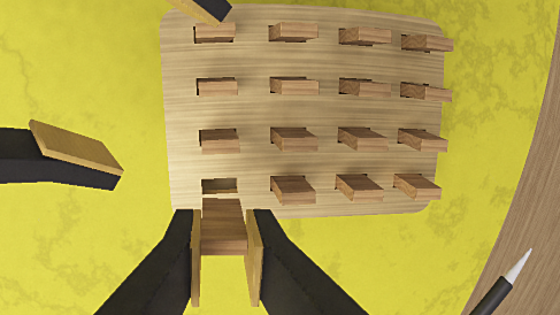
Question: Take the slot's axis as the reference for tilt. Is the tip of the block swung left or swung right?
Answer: It's swung right.
